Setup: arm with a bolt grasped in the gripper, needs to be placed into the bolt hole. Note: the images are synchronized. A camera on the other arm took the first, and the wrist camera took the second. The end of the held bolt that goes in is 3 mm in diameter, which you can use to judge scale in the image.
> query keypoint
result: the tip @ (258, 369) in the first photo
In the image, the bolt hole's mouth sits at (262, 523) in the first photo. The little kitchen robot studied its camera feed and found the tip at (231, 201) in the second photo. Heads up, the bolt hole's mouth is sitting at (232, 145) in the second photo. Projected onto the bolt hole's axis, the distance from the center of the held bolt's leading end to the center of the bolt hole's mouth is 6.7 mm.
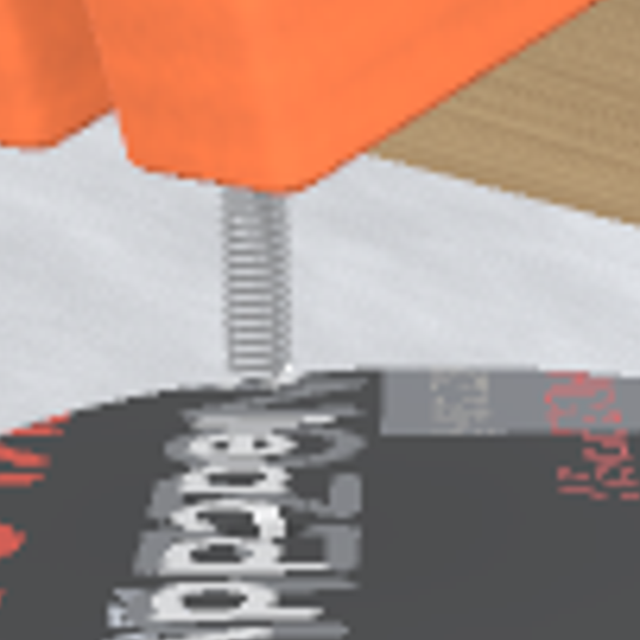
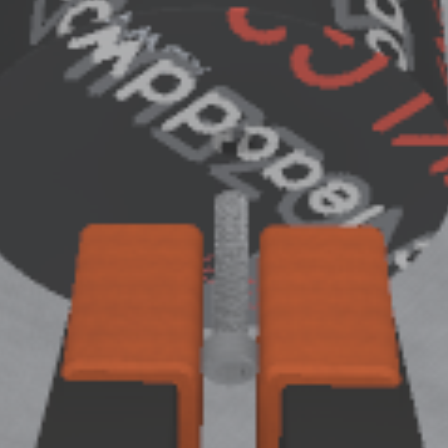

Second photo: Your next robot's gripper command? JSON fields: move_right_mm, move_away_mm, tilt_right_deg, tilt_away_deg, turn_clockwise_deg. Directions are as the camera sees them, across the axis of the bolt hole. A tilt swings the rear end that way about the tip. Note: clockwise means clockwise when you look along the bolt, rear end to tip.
{"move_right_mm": 0.0, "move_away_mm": 0.0, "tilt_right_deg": 0, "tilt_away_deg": 0, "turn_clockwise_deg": 0}
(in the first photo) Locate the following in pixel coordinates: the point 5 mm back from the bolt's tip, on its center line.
(255, 249)
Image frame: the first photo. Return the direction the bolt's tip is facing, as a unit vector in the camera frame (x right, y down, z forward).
[0.05, 0.89, 0.45]
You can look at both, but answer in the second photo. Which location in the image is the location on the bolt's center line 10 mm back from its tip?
(230, 290)
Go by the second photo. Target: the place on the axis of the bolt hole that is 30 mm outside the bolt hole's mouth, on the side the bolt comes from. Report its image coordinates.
(228, 422)
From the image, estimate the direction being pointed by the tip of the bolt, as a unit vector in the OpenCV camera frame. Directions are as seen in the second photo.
[0.07, -0.79, 0.61]
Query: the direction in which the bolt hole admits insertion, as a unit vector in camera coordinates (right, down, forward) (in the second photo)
[0.07, -0.79, 0.61]
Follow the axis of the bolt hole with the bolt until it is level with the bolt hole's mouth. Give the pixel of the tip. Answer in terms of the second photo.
(232, 145)
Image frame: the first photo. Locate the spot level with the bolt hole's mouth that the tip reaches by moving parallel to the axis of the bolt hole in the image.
(262, 523)
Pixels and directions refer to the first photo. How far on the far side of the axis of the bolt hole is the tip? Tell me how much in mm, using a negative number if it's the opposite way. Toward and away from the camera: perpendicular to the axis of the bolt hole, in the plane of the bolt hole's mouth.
0.0
